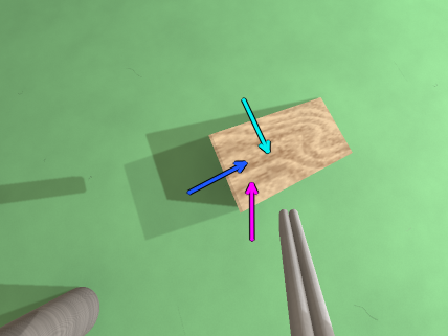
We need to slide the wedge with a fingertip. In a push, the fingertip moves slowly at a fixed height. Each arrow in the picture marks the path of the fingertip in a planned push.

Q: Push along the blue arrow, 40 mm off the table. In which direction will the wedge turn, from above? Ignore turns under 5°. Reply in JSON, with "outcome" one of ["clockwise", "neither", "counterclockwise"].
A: {"outcome": "neither"}
